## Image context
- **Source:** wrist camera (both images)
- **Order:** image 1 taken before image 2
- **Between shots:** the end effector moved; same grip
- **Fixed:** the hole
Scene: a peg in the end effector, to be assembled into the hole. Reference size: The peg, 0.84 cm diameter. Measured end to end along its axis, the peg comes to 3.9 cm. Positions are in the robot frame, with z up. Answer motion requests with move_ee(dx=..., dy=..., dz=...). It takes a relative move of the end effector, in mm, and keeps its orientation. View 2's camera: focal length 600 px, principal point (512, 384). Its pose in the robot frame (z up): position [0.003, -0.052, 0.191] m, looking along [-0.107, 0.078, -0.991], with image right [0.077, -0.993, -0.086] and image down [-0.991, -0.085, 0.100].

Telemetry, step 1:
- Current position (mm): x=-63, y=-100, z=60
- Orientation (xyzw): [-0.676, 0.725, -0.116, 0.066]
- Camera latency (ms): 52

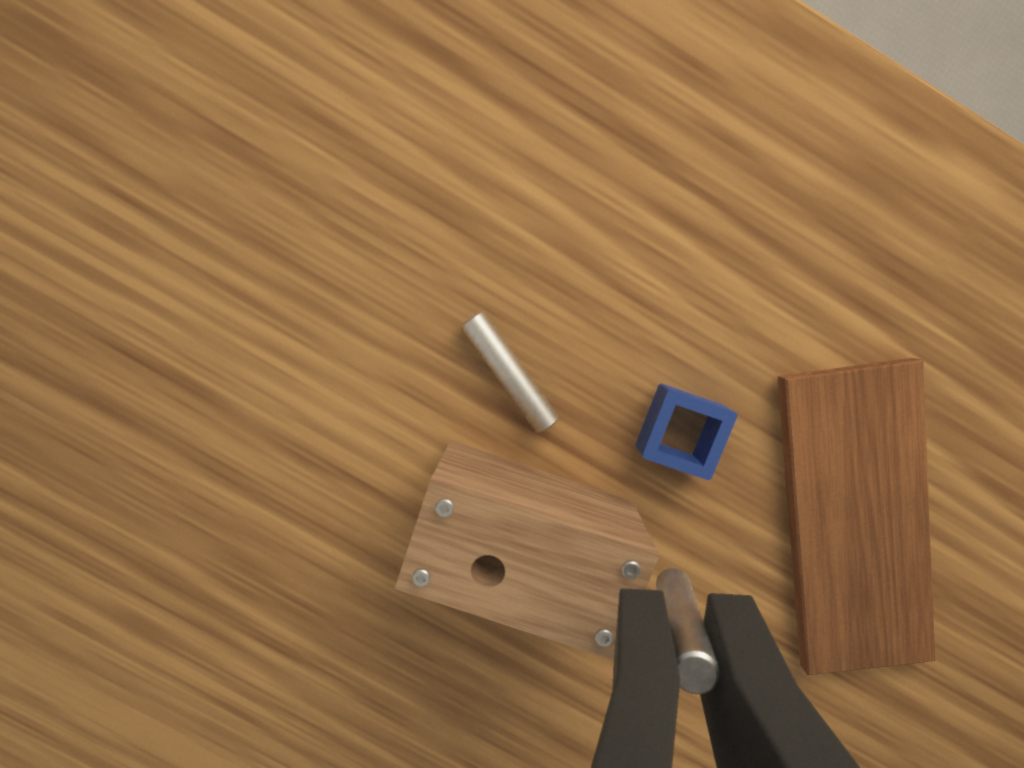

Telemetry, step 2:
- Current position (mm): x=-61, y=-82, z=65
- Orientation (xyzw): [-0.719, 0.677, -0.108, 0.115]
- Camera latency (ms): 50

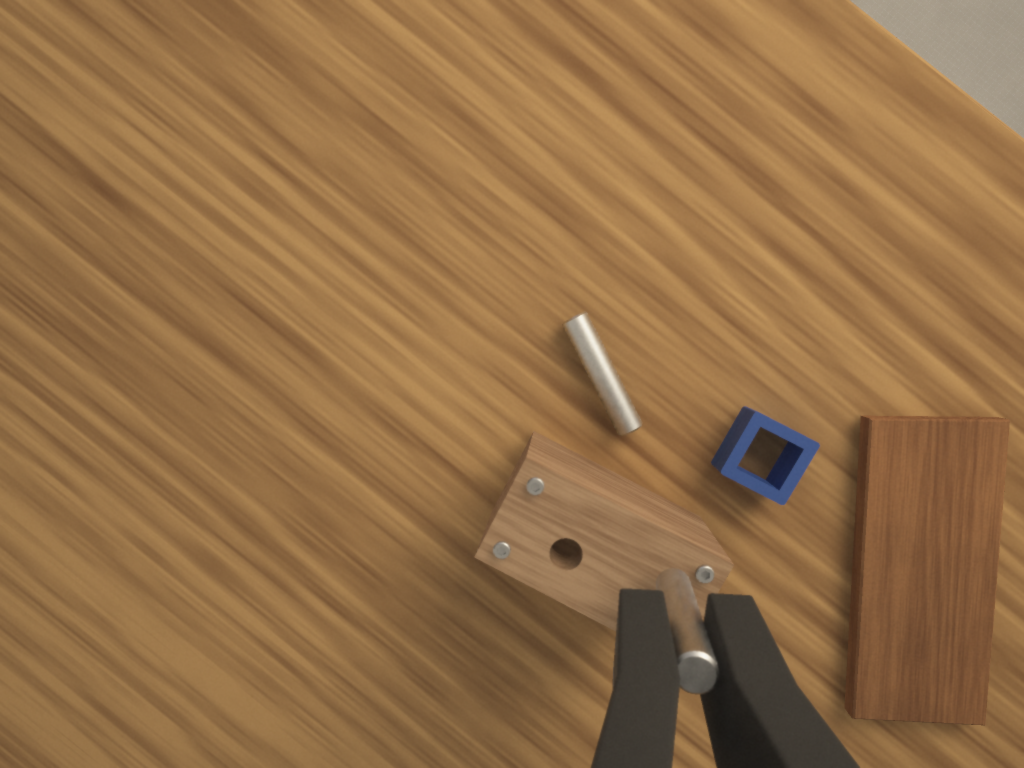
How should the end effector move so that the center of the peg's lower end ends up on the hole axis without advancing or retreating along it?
move_ee(dx=2, dy=27, dz=0)

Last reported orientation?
[-0.719, 0.677, -0.108, 0.115]

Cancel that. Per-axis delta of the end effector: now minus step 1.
x=2, y=18, z=5

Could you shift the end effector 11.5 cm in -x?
move_ee(dx=-115, dy=0, dz=0)
